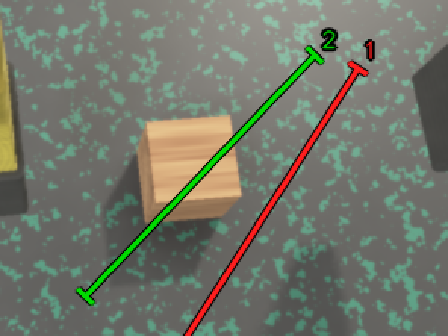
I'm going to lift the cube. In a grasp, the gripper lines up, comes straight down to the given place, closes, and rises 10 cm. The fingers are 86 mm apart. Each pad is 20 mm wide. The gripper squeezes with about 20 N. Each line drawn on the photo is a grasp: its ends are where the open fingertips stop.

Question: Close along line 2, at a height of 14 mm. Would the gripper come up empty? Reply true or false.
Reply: false
